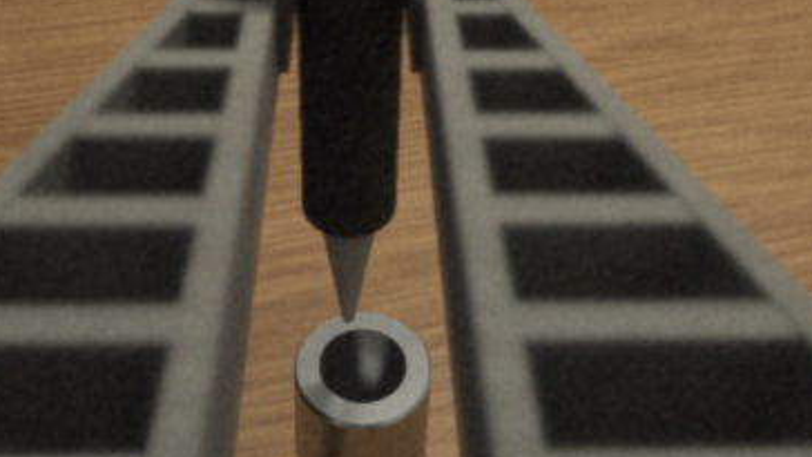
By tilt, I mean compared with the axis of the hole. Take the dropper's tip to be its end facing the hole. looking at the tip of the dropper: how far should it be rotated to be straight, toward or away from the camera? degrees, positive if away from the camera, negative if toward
-2°
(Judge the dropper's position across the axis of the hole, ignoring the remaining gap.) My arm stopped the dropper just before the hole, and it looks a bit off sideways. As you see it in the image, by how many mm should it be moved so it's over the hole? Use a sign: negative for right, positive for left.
-1.9 mm
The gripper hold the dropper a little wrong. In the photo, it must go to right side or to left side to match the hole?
Right side
